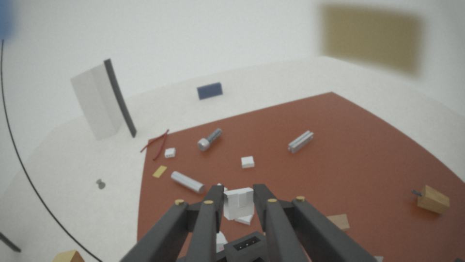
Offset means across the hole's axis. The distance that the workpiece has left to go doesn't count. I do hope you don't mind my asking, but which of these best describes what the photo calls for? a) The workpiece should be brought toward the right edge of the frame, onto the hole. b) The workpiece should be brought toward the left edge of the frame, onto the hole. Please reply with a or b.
a
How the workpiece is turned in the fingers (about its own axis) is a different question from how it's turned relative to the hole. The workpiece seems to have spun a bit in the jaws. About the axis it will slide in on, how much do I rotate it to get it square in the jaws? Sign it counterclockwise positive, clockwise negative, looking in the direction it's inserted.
-26.8°
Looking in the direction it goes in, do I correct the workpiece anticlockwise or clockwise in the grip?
clockwise
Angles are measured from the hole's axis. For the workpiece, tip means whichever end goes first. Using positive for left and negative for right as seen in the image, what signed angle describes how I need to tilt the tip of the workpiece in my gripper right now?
-8.0°
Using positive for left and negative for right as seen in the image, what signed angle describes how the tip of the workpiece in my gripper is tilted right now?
8.0°
